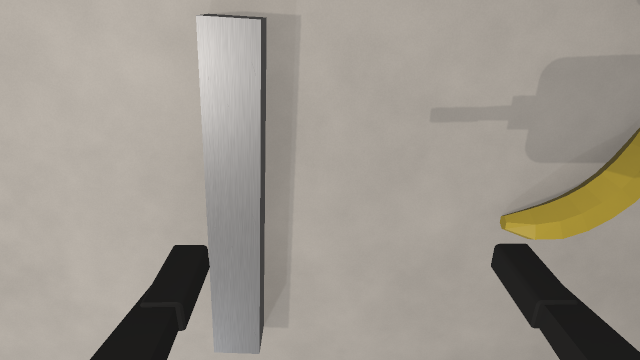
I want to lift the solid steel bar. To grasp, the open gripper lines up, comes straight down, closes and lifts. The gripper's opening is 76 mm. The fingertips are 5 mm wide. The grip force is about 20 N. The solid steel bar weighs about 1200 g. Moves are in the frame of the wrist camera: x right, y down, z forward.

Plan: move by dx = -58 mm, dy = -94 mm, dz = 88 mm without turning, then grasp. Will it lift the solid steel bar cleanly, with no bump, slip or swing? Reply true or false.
false

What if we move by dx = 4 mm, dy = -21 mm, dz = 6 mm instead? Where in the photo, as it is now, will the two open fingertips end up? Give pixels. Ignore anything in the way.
(229, 178) and (496, 178)

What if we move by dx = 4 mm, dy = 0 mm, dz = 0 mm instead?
(223, 258) and (506, 256)
